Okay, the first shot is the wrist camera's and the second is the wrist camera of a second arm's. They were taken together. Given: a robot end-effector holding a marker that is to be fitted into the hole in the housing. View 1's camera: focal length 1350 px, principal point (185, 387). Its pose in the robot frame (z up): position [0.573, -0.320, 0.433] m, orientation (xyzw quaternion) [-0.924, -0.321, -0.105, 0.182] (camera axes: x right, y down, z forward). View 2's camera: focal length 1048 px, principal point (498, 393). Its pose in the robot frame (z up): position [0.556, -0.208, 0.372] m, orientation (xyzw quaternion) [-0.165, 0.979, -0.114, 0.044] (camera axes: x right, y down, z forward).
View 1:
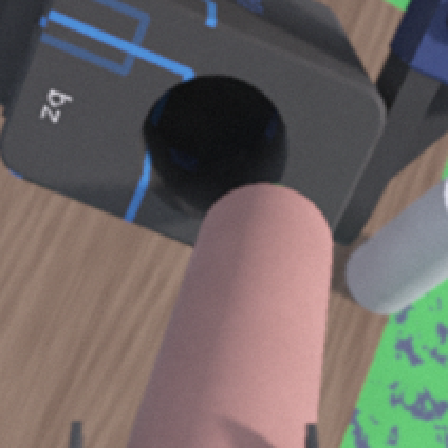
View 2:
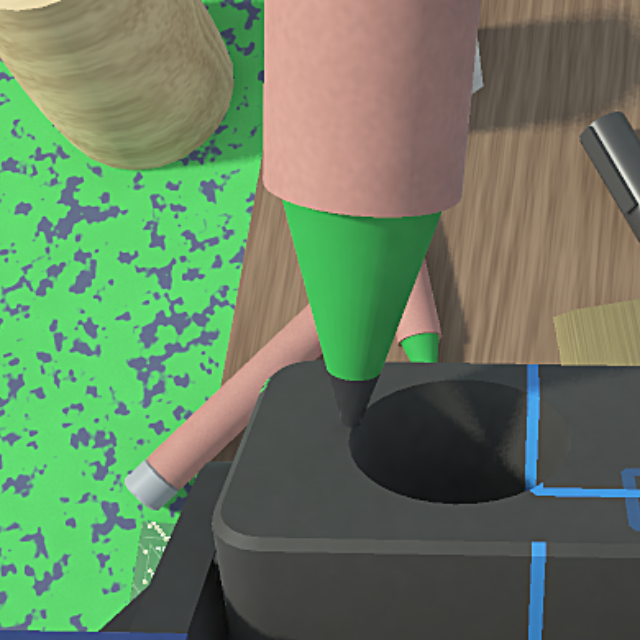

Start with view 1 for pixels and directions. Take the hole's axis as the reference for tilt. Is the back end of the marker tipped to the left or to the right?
left

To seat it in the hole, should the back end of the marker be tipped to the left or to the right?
right

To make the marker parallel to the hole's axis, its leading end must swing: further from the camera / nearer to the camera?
further

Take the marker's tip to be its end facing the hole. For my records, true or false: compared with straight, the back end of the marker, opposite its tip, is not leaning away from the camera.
False

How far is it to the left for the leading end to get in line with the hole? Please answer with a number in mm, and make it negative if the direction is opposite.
7.8

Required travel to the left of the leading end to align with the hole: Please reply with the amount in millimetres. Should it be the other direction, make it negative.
7.8

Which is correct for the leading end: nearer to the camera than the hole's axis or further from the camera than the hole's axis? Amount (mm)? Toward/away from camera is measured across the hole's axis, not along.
6.2 mm further

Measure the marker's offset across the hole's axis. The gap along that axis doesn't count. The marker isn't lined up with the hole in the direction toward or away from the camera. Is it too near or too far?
Too far
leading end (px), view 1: (277, 187)
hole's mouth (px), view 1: (213, 149)
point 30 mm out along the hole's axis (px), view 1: (215, 219)
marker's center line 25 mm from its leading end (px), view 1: (262, 258)
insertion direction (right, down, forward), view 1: [0.01, -0.42, 0.91]
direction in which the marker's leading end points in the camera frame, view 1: [0.13, -0.46, 0.88]
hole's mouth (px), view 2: (460, 436)
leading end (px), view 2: (351, 423)
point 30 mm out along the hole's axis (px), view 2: (458, 101)
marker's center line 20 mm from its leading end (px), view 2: (362, 209)
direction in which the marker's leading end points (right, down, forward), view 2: [-0.11, 0.89, 0.44]
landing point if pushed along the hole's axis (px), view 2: (351, 425)
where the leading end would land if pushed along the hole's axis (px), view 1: (277, 187)

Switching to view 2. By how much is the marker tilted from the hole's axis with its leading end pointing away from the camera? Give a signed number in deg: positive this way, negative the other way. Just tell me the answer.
-5

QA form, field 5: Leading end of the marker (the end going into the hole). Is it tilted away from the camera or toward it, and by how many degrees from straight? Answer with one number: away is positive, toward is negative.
-5°
